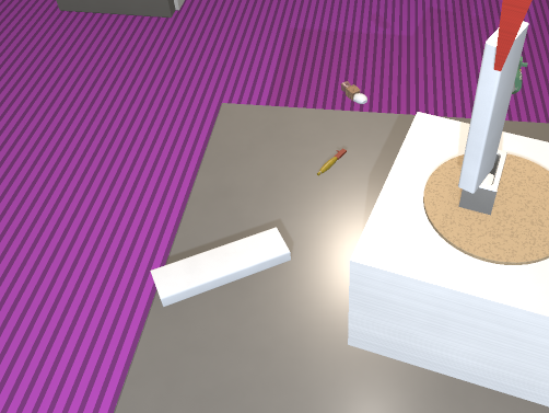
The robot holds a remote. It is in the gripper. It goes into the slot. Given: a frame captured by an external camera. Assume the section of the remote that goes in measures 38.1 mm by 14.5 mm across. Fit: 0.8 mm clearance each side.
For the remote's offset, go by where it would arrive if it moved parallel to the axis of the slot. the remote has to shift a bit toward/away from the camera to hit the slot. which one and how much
away, 14.9 mm
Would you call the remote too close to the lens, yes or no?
Yes
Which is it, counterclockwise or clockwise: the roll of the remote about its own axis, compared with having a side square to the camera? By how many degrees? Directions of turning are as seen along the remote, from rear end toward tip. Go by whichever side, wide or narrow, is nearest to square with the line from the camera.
Clockwise, 18°
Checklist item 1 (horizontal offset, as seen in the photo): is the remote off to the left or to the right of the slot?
Left
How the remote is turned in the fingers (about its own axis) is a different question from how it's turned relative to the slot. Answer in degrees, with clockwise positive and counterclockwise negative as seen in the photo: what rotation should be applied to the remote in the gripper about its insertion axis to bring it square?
-15°
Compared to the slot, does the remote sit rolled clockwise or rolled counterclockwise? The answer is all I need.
Clockwise
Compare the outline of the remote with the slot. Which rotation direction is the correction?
Counterclockwise
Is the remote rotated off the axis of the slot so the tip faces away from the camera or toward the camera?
Away
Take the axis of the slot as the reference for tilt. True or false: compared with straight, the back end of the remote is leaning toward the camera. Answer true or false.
true
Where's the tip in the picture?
(476, 176)
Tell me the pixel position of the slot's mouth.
(486, 166)
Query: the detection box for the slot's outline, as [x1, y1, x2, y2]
[471, 149, 500, 185]
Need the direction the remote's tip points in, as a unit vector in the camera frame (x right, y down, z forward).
[-0.03, 0.65, 0.76]
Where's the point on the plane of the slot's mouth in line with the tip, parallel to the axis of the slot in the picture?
(475, 177)
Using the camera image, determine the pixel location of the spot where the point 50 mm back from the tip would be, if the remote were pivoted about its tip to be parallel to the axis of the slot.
(487, 126)
